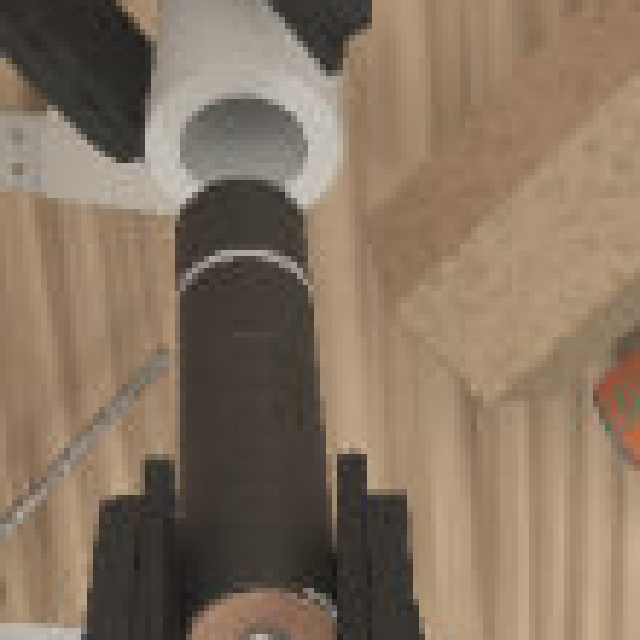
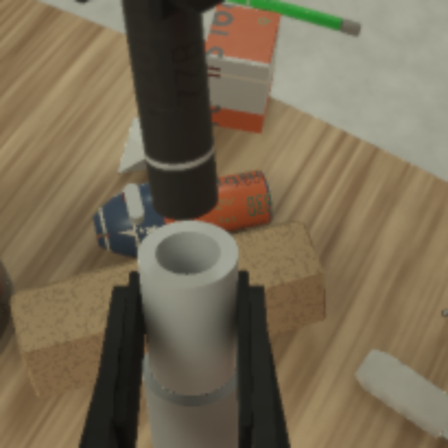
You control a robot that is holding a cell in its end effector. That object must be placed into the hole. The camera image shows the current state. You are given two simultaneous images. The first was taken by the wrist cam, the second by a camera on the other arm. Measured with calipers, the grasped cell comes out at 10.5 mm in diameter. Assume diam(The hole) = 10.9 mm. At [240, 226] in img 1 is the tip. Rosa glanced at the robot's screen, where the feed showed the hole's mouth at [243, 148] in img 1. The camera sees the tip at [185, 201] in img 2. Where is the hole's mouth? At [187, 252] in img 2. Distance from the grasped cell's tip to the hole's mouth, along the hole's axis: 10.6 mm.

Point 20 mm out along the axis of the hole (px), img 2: [183, 151]
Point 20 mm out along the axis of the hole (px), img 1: [236, 303]
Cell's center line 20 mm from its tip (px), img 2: [172, 89]
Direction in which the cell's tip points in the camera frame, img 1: [-0.08, -0.71, 0.69]
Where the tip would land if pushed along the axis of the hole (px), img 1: [243, 148]
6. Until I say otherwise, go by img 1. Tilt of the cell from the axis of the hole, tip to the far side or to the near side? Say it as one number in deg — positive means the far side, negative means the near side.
2
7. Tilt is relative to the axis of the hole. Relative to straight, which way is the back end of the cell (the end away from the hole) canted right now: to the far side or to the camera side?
Camera side
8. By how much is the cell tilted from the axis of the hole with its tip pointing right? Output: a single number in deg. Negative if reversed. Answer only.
-3
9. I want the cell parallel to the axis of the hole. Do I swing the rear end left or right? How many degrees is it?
3° left
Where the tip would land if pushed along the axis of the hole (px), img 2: [187, 252]
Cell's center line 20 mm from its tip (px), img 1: [248, 391]
